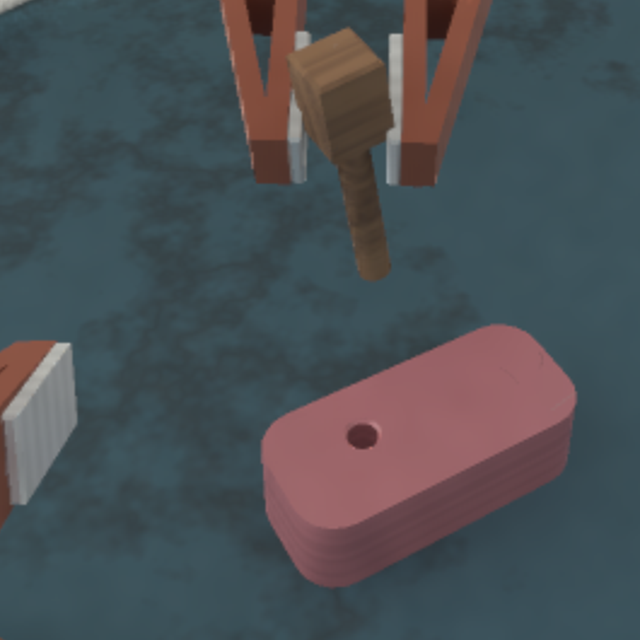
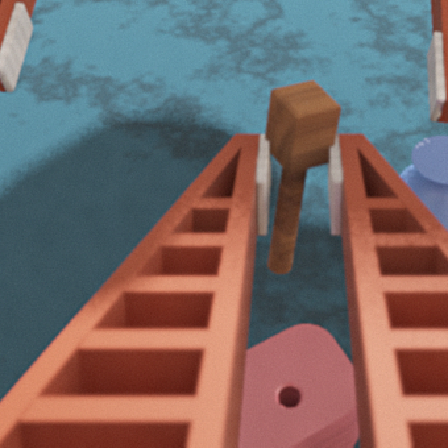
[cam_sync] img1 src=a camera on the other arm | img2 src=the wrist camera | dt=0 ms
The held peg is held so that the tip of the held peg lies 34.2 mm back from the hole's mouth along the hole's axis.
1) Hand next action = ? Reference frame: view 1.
Tilt the held peg's back end 8 degrees to the right and 5 degrees further from the camera, pivoting on its tip. Move the held peg 1.5 mm to the left and 1.9 mm further from the camera. Then slide it straight in.
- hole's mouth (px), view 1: (362, 433)
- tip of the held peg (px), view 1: (374, 268)
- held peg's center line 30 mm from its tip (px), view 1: (340, 89)
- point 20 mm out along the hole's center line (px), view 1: (362, 335)
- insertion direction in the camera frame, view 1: [-0.06, 0.81, 0.59]
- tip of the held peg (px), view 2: (279, 265)
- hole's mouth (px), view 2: (289, 395)
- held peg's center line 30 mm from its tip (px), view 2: (302, 121)
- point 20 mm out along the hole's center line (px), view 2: (288, 327)
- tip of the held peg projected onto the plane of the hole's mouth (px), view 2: (281, 386)
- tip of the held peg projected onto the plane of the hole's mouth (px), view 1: (373, 444)
